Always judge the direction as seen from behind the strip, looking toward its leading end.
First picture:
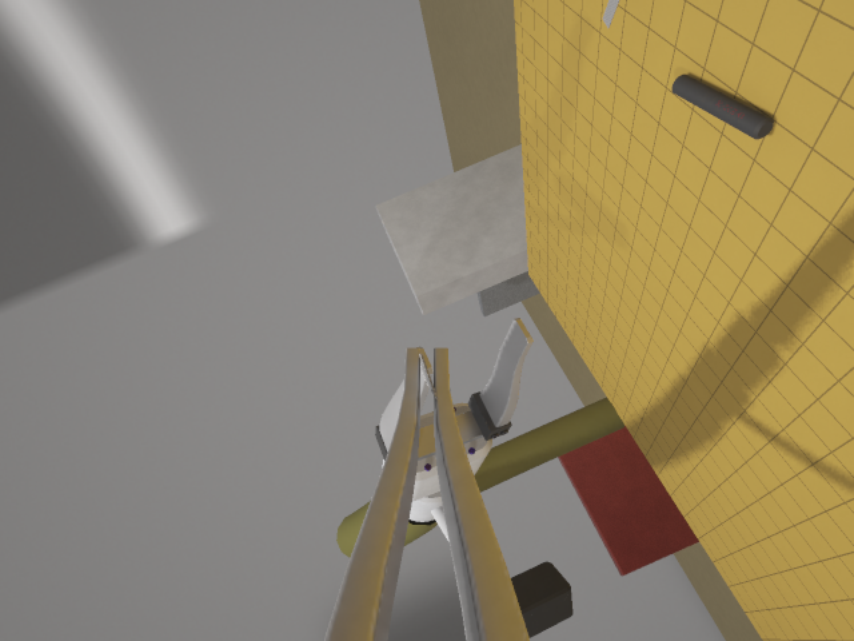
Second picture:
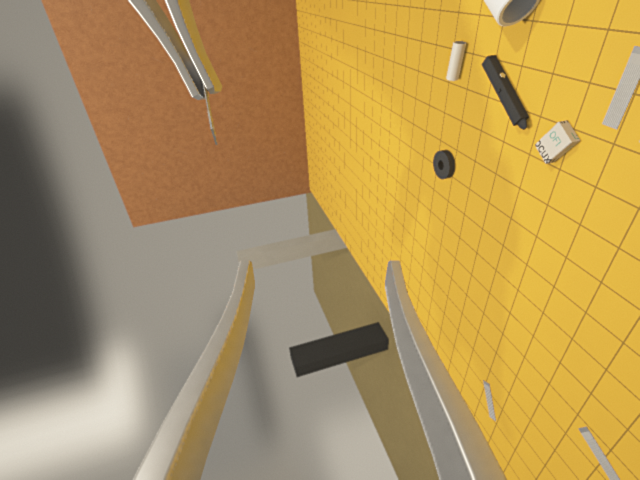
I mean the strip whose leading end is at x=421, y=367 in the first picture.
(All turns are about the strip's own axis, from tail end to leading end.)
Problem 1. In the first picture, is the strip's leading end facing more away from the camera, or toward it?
away
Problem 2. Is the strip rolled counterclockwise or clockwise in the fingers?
counterclockwise
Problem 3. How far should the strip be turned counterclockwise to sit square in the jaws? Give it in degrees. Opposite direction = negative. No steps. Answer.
-20
